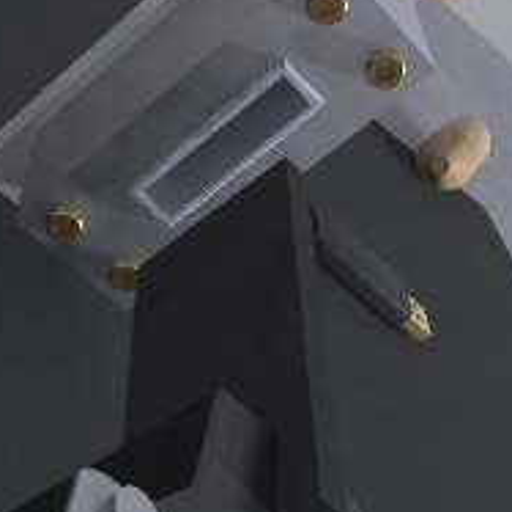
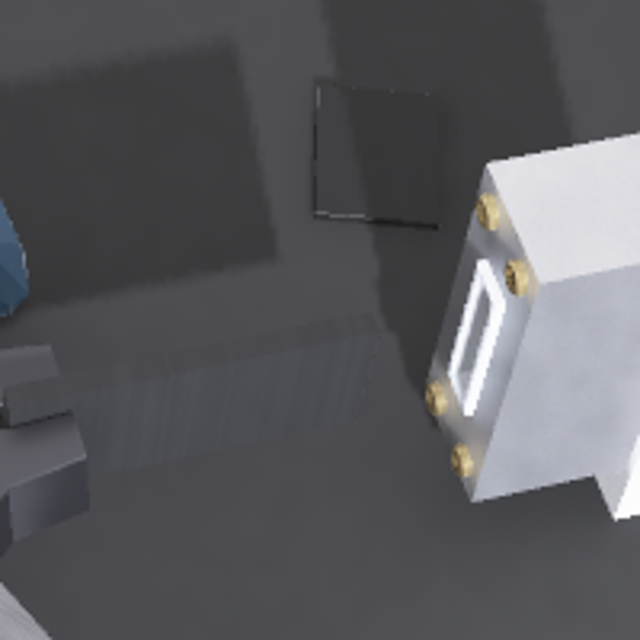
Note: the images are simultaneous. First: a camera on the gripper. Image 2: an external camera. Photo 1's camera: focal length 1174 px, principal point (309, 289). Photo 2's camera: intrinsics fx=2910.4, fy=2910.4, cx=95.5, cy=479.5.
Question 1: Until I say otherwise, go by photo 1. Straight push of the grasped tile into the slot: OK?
Not yet. Shift the grasped tile 0.8 mm to the right and 0.8 mm toward the viewer. Then slide it straight in.
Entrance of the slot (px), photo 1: (224, 150)
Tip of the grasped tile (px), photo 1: (219, 221)
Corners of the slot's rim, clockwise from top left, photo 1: (140, 193), (283, 75), (312, 104), (169, 219)
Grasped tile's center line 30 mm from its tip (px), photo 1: (221, 360)
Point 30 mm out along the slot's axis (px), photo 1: (226, 264)
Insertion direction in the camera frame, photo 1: [-0.07, -0.59, 0.81]
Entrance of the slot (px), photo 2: (470, 340)
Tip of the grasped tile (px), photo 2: (365, 366)
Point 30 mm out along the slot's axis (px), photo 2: (299, 376)
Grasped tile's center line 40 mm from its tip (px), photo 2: (133, 415)
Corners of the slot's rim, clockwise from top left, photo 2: (478, 273), (491, 304), (462, 404), (449, 374)
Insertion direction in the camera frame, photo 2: [0.96, -0.21, 0.19]
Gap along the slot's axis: 18.4 mm
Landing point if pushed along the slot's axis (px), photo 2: (469, 344)
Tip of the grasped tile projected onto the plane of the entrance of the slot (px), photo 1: (219, 155)

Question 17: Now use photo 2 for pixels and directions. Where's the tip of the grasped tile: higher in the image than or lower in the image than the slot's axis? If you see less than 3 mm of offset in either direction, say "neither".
neither

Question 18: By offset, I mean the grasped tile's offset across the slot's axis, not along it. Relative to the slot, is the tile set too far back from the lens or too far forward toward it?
Too far back from the lens, 1.0 mm.
